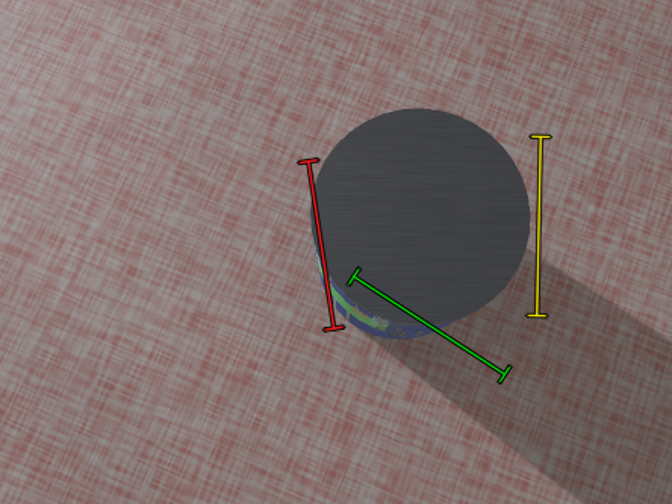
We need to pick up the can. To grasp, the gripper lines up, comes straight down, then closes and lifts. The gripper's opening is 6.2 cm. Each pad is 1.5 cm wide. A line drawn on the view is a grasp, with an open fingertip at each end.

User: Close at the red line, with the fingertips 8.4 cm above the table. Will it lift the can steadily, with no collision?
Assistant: No.
